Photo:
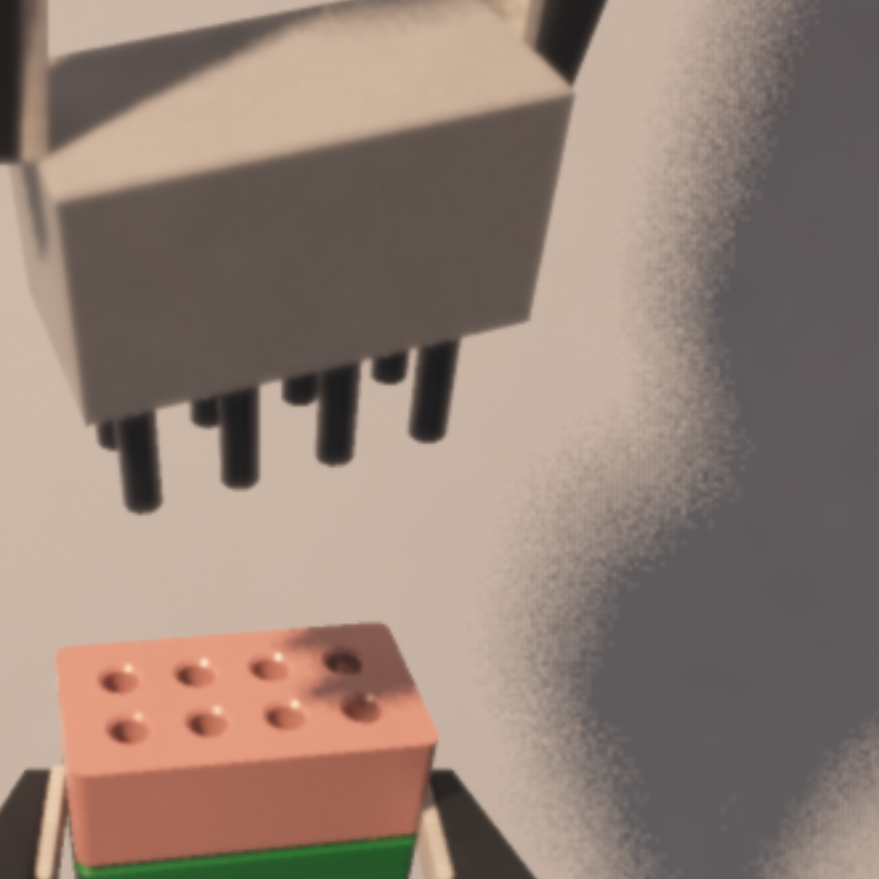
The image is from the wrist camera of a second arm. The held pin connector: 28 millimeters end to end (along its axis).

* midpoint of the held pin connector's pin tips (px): (270, 434)
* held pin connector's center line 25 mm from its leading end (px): (274, 122)
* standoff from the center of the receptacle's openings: 32.2 mm
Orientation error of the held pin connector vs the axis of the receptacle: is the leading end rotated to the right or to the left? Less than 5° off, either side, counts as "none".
none
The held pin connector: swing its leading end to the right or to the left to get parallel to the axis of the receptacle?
left
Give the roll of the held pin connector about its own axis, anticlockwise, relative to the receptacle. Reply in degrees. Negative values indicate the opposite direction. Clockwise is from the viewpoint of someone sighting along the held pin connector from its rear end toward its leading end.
8
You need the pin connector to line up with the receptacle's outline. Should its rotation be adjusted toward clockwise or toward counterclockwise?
It should be adjusted toward clockwise.
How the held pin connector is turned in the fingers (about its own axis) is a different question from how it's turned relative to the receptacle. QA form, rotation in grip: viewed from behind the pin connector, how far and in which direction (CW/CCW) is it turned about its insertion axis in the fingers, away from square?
8° CW
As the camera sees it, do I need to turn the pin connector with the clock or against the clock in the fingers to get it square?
against
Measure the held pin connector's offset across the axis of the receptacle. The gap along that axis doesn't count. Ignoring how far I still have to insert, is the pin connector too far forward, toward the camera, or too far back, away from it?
It's too far forward.
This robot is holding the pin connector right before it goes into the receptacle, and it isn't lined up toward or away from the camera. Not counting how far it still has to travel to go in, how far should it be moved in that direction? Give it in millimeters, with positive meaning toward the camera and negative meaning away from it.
-6.6 mm
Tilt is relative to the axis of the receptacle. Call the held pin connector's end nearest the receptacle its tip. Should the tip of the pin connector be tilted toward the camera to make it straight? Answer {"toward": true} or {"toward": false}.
{"toward": true}
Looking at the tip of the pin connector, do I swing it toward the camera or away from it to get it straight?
Toward
